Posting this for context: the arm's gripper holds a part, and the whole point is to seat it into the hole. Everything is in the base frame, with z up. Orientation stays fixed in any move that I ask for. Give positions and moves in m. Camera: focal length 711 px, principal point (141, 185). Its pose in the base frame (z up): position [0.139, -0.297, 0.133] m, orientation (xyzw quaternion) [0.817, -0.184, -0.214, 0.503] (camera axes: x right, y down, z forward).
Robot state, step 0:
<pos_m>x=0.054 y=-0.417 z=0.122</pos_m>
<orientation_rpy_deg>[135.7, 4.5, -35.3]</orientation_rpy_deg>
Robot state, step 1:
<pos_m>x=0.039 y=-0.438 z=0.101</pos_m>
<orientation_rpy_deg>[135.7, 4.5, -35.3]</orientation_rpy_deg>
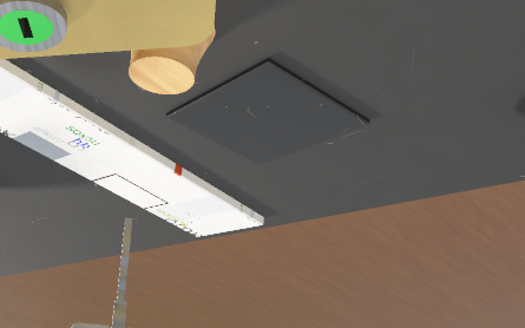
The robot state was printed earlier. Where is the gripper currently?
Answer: x=0.039 y=-0.438 z=0.101
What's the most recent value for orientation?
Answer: [135.7, 4.5, -35.3]
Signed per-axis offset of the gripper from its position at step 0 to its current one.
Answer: x=-0.015 y=-0.021 z=-0.021
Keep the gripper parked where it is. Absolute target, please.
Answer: x=0.039 y=-0.438 z=0.101
